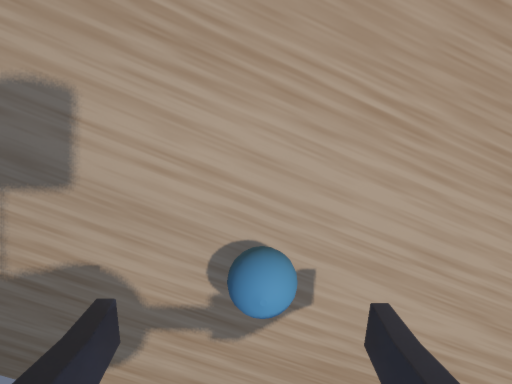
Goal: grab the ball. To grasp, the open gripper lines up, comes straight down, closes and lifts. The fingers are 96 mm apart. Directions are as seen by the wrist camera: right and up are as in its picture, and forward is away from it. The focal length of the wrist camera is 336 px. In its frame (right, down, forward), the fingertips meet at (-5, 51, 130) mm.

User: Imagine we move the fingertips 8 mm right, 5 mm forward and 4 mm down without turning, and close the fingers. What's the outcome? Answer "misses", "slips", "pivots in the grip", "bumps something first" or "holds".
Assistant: misses
